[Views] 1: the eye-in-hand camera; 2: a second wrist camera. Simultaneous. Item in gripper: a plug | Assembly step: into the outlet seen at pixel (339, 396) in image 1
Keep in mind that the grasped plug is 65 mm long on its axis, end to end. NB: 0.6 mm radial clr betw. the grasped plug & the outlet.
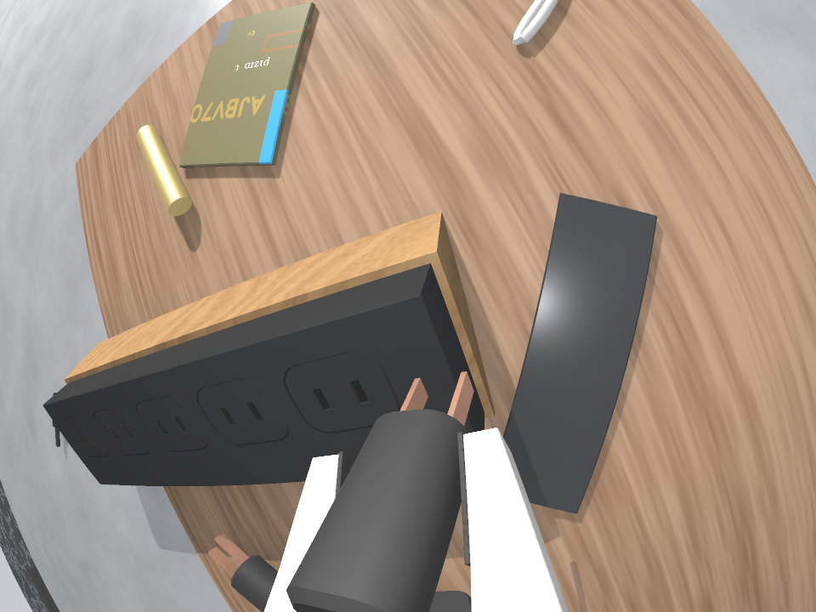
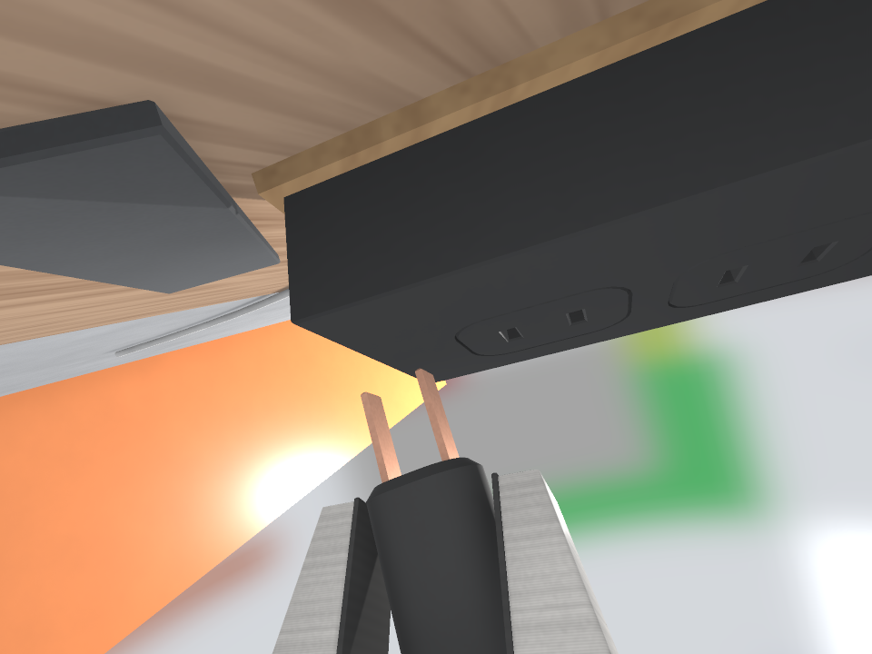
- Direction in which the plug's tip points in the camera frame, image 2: [-0.29, -0.87, 0.40]

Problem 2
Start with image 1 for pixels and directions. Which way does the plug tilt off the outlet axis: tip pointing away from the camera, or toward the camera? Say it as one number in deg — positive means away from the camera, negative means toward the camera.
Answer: -6

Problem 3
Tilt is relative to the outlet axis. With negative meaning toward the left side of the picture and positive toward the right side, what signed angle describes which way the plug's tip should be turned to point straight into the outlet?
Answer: -6°

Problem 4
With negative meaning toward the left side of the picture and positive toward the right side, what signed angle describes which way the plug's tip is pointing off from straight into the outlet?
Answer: +6°

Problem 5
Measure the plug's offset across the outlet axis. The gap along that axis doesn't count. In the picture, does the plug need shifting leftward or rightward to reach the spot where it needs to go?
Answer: It needs shifting leftward.

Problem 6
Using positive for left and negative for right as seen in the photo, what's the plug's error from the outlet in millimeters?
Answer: -26 mm
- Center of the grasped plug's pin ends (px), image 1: [444, 383]
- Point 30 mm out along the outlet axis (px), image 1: [304, 470]
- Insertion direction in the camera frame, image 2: [-0.16, -0.93, 0.34]

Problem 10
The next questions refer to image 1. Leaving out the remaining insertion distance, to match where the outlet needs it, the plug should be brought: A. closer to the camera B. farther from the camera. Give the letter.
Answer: B

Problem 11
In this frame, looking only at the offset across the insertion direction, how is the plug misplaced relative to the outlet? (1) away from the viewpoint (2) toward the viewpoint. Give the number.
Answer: 2
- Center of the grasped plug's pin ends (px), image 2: [396, 383]
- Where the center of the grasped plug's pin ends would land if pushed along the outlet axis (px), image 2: [394, 365]
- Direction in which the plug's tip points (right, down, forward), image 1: [0.29, -0.47, 0.83]
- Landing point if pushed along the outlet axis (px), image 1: [445, 375]
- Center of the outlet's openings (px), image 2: [543, 326]
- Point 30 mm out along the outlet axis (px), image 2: [585, 489]
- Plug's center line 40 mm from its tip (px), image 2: [456, 594]

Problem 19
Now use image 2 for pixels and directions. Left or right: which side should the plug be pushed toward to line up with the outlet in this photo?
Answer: right

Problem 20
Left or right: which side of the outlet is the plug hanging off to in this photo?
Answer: left
